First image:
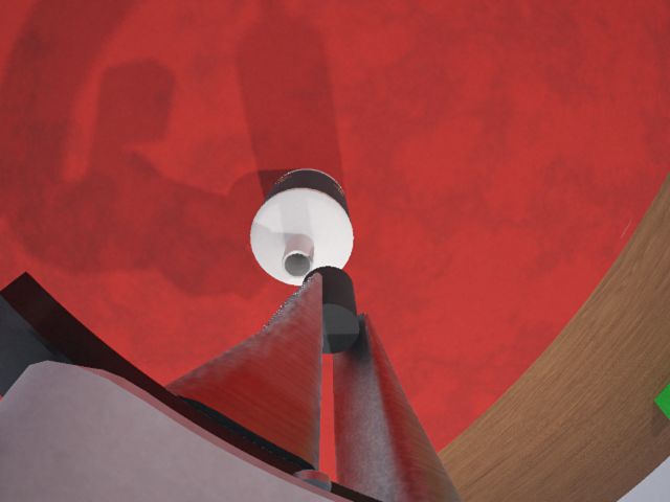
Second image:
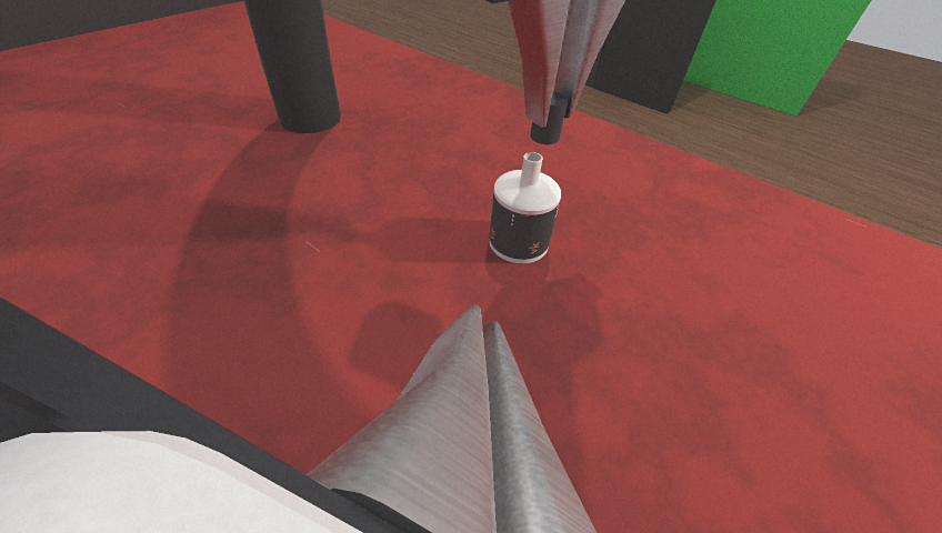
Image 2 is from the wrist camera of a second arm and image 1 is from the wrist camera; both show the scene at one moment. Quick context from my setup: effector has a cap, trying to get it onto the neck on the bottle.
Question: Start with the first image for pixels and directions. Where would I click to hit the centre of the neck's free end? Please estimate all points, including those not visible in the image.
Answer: (297, 265)

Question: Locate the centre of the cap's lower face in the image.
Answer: (327, 288)

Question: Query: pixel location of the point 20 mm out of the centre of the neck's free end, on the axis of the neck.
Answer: (292, 293)

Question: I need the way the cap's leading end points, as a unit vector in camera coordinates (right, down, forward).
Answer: [-0.02, -0.40, 0.92]

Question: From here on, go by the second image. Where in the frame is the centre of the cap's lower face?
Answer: (544, 137)

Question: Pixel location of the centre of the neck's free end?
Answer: (533, 157)

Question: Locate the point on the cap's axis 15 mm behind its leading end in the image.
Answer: (549, 114)

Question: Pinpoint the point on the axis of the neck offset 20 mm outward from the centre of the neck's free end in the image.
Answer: (538, 126)

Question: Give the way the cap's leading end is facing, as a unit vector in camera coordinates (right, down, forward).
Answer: [-0.05, 0.68, 0.73]

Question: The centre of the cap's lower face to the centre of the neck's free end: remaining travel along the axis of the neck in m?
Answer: 0.008 m

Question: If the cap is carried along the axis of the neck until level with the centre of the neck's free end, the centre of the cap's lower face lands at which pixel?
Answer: (542, 148)

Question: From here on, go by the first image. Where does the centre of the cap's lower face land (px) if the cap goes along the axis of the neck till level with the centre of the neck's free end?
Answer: (327, 278)

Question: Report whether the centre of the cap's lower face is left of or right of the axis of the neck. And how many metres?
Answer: 0.011 m right

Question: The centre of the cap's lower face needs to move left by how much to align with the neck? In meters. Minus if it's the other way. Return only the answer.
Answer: +0.011

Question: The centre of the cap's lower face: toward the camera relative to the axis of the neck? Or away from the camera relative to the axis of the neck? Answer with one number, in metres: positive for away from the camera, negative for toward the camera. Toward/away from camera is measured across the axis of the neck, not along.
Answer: +0.004

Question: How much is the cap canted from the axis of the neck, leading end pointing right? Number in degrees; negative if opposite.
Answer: 0

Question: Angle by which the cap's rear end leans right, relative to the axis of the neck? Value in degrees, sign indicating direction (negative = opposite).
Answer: 0
